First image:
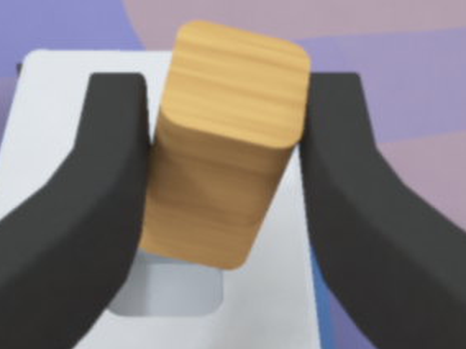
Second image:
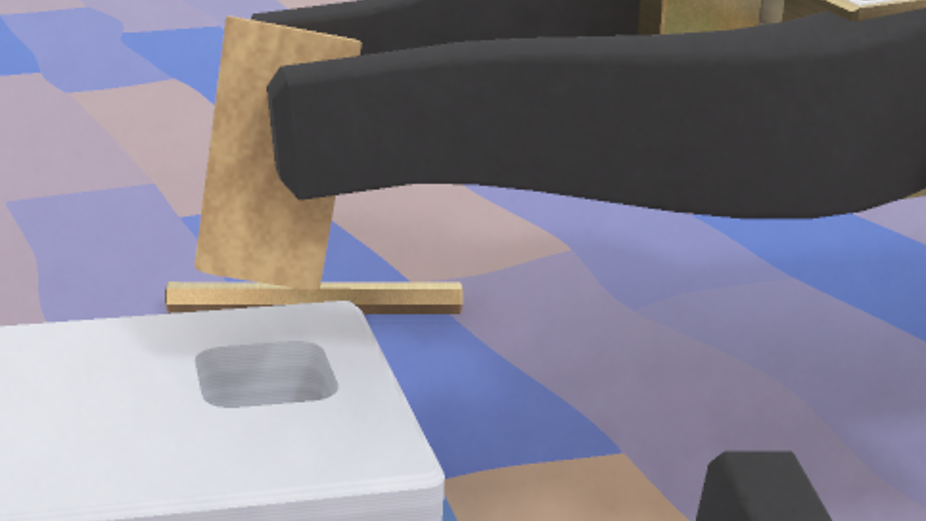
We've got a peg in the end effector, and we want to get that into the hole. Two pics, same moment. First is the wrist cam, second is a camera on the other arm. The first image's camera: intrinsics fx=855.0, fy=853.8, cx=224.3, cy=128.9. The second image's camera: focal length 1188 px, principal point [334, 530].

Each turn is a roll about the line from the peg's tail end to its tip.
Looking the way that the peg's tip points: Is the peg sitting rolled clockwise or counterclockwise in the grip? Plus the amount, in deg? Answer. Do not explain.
9° clockwise

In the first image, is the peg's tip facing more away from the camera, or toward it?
away
